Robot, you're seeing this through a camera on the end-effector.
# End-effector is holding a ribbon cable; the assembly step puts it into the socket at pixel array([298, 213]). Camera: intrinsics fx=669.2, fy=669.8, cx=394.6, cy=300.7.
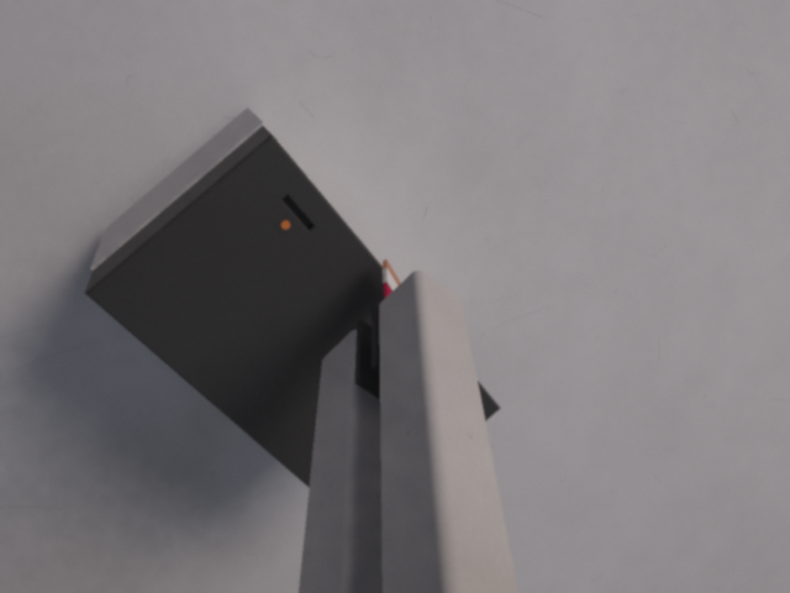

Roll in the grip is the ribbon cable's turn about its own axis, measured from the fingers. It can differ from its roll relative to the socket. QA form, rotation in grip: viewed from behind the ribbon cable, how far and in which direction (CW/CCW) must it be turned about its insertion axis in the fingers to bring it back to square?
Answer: 22° CCW
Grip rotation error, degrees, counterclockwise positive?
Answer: -22°
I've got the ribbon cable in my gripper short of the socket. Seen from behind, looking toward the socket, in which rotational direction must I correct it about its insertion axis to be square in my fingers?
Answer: Counter-clockwise
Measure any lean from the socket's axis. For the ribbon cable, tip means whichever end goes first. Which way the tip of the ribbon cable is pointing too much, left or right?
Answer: It points too much to the right.
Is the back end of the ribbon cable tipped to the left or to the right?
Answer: left
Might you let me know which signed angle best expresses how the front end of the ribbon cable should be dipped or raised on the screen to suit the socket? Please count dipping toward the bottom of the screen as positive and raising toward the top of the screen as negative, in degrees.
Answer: +12°
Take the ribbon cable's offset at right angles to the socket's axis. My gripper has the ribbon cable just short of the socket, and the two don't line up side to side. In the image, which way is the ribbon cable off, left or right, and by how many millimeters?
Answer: Right, 21.6 mm
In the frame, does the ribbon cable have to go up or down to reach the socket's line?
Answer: It has to go up in the frame.
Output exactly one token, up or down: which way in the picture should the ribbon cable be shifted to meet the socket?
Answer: up
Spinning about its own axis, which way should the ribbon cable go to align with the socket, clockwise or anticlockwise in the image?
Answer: It should go anticlockwise.
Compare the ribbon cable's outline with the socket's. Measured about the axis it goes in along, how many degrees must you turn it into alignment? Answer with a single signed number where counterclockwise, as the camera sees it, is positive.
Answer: +8 degrees
